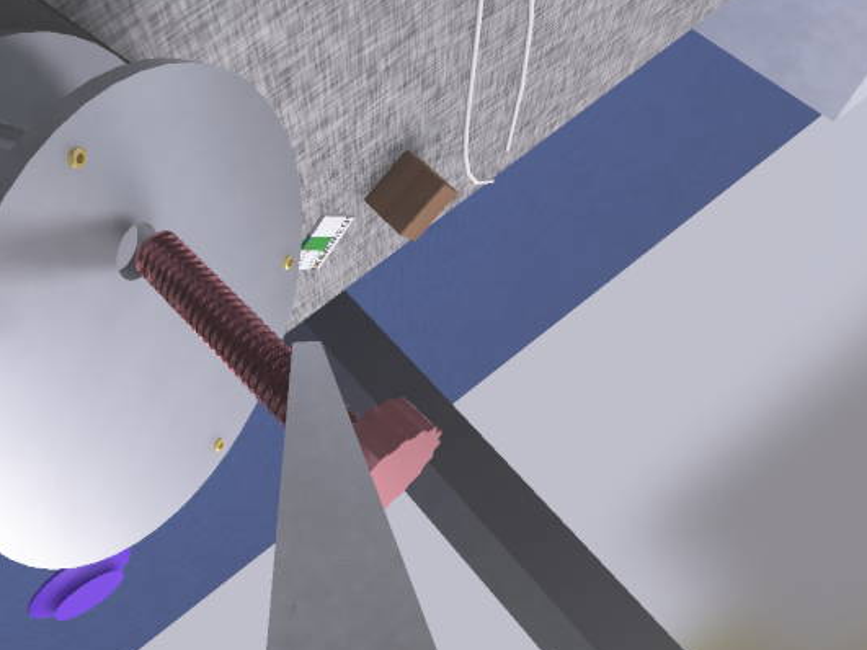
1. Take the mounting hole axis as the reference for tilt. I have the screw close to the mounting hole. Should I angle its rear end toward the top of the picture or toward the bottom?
Top

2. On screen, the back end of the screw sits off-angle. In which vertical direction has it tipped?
Down

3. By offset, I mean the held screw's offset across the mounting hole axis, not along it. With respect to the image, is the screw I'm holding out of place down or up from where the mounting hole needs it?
up

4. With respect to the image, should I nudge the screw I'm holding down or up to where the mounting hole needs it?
down

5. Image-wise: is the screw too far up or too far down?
Too far up
